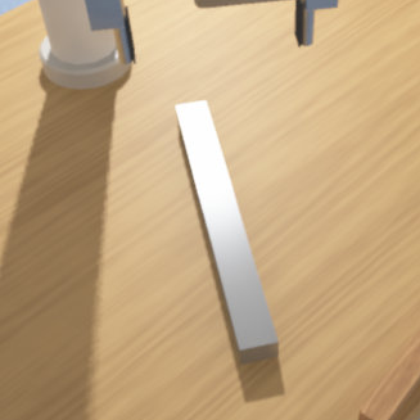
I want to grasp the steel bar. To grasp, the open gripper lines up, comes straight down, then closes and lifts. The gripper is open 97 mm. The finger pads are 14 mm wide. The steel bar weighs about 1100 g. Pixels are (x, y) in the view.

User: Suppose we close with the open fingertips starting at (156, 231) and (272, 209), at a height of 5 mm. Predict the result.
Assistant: It's held firmly, and lifts cleanly.
